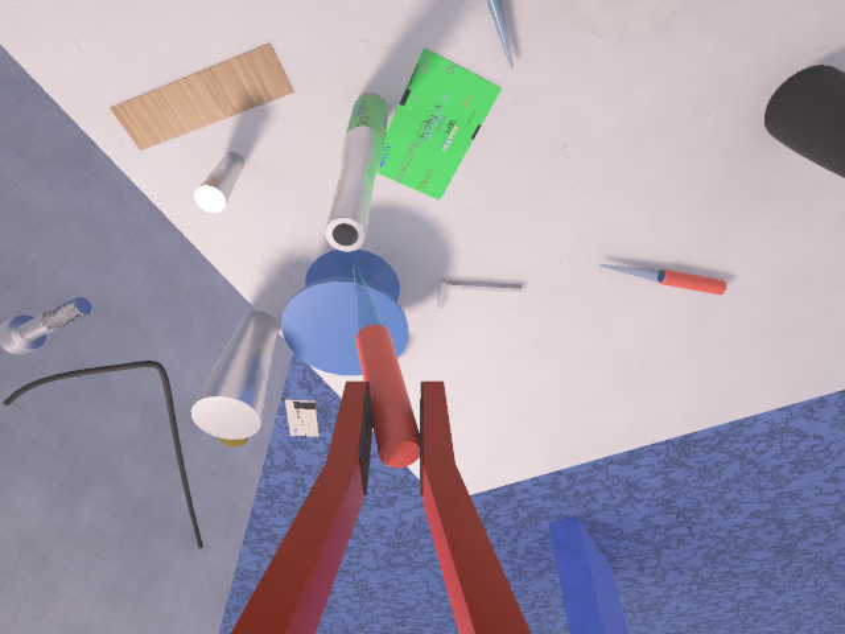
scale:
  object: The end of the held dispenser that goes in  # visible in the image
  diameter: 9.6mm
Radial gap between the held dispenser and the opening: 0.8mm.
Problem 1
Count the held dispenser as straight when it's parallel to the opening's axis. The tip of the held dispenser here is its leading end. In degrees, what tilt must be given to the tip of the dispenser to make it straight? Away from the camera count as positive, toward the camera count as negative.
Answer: -9°

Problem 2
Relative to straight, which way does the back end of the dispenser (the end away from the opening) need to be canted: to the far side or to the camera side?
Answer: Far side

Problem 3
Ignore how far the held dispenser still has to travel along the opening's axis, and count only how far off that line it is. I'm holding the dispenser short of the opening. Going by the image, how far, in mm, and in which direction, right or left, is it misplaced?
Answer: 6.5 mm, right

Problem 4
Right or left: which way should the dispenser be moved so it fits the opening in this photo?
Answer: left

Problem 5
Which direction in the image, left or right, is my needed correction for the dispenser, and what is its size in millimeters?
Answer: Left, 6.5 mm

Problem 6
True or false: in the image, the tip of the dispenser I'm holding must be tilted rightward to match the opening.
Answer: True

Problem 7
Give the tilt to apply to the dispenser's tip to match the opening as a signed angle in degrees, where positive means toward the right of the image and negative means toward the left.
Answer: +11°

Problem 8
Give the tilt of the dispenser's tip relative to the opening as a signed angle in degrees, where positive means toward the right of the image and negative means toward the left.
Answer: -11°

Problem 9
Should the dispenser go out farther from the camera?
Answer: No
